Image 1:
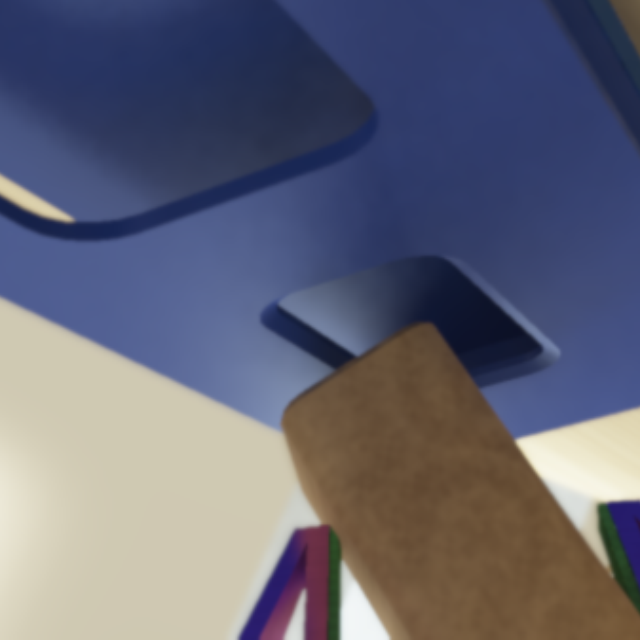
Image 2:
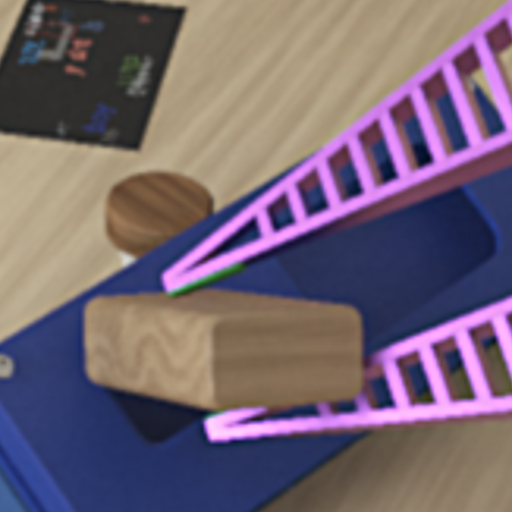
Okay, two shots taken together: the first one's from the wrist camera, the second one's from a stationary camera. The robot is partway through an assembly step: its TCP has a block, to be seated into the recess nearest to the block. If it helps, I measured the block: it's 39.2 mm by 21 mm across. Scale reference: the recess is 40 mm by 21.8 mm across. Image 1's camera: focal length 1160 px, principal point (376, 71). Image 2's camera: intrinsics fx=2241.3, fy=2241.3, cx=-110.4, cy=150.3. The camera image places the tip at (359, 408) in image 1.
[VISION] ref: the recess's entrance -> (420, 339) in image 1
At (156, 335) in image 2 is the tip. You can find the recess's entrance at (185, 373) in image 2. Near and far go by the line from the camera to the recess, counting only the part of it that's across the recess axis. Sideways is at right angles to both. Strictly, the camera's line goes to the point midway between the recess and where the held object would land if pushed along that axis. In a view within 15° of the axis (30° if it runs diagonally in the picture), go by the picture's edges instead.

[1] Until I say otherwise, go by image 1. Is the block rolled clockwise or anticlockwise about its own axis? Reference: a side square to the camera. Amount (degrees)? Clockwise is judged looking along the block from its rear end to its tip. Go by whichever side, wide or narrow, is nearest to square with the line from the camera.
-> clockwise, 7.6°
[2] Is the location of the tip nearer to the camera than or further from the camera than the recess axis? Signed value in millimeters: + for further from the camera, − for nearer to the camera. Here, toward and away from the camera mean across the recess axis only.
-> 7.9
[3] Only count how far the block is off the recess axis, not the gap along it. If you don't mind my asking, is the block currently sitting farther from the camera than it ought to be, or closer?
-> farther
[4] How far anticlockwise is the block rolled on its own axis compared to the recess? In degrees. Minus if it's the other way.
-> -24.1
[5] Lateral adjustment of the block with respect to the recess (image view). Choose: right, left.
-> Right
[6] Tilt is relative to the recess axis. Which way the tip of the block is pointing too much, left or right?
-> It points too much to the left.
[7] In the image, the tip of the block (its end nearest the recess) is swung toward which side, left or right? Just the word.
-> left
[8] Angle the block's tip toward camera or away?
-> away
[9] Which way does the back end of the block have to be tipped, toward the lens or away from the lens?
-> Toward the lens
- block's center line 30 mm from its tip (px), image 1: (499, 625)
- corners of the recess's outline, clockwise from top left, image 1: (262, 311), (436, 256), (554, 362), (408, 403)
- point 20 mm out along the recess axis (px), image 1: (444, 503)
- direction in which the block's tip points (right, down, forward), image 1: [-0.54, -0.70, 0.47]
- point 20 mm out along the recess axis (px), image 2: (222, 343)
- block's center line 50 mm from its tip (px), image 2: (260, 353)
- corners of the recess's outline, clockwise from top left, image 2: (101, 373), (214, 302), (266, 373), (154, 448)
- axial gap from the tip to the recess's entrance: 5.0 mm
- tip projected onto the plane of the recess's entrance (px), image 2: (147, 343)
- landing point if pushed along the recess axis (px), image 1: (355, 371)
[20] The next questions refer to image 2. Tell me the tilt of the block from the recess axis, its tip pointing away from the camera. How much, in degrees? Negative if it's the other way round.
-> 15.8
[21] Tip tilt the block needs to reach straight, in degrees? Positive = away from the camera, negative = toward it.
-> -15.8°
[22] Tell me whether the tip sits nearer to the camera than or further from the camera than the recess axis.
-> nearer
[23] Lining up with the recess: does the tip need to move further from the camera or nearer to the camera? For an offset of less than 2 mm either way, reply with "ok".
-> further
